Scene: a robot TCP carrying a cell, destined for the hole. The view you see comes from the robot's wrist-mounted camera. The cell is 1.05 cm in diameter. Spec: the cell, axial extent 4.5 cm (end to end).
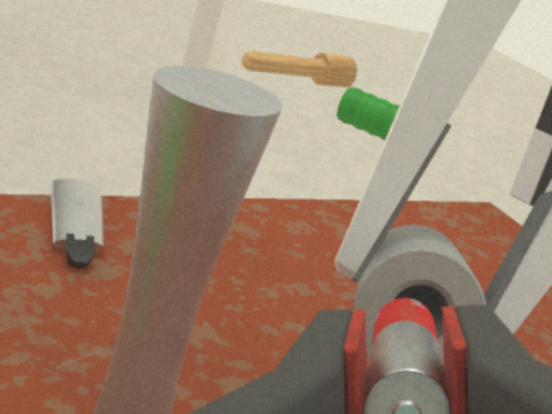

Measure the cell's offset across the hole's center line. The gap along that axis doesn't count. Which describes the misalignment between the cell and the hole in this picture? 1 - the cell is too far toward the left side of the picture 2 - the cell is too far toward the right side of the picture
1
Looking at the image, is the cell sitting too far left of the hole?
Yes
